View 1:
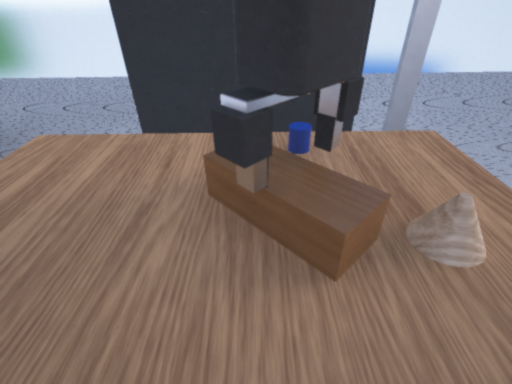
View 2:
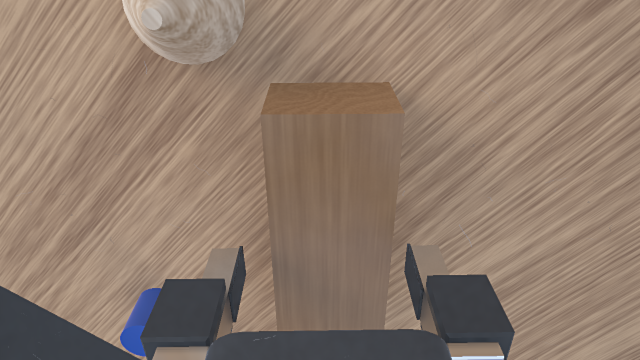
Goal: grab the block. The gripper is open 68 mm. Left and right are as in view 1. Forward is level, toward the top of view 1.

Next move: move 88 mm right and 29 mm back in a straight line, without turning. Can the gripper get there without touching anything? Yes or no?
Yes
